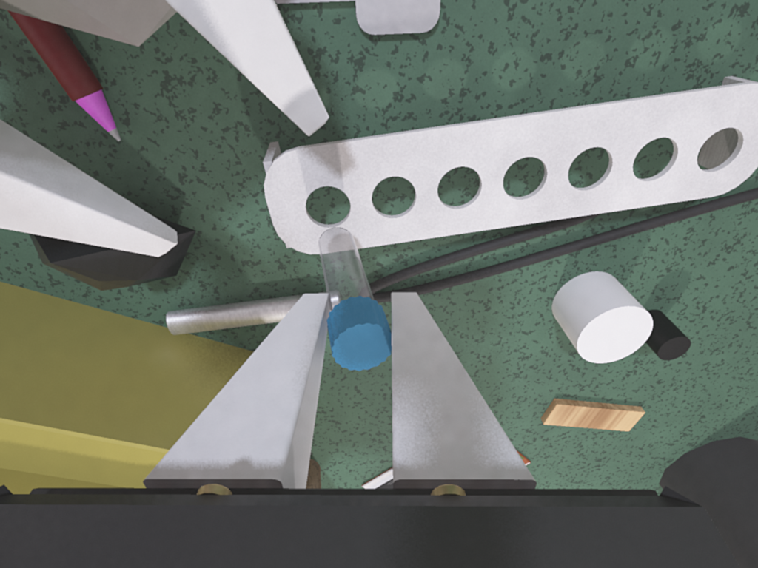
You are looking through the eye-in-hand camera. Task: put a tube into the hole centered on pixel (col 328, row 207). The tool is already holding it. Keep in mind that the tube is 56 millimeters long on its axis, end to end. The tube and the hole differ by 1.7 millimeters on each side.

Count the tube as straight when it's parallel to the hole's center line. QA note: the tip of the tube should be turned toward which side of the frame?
Right
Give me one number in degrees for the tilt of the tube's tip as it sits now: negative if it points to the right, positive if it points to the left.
+7°
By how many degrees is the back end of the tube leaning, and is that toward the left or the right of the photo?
7°, toward the right.
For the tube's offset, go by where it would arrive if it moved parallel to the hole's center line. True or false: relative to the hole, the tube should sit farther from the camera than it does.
False
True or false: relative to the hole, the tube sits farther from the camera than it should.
True
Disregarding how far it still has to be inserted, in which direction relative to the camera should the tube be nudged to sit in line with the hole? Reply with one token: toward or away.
toward
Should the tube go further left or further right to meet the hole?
left
